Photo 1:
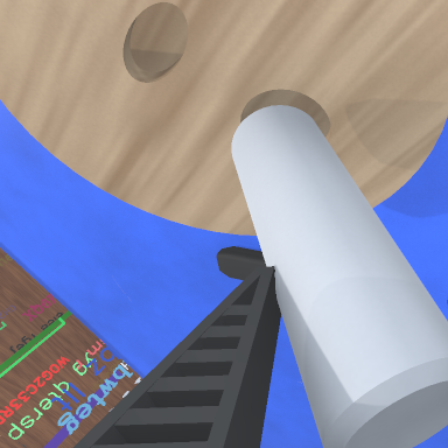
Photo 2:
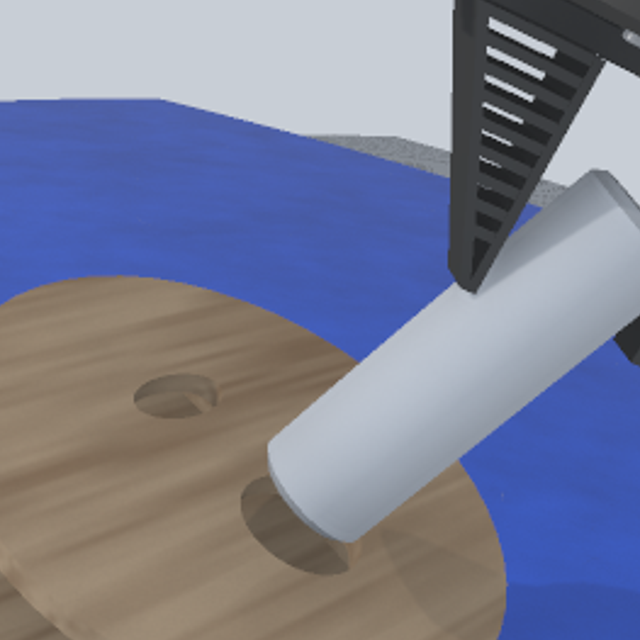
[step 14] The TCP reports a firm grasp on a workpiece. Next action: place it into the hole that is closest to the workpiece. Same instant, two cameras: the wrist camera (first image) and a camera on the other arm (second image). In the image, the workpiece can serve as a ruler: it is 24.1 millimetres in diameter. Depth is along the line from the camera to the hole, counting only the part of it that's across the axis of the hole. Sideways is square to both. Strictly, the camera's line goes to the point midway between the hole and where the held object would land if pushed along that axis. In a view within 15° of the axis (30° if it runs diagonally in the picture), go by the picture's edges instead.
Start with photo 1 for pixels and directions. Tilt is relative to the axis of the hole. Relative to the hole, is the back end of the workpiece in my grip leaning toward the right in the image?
Yes

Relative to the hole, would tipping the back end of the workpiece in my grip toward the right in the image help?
No

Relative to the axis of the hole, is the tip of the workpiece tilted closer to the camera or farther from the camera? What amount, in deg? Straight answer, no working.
farther, 12 deg
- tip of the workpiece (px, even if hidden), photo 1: [276, 143]
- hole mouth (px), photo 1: [286, 129]
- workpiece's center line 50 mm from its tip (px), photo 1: [339, 273]
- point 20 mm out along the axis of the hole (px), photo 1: [280, 177]
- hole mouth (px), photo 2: [301, 523]
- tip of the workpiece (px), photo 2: [306, 495]
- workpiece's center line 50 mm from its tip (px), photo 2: [515, 323]
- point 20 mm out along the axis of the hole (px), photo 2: [351, 448]
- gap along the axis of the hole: 6.6 mm
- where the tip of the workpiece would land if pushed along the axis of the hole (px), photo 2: [291, 519]
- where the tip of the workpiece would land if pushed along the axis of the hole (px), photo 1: [278, 129]
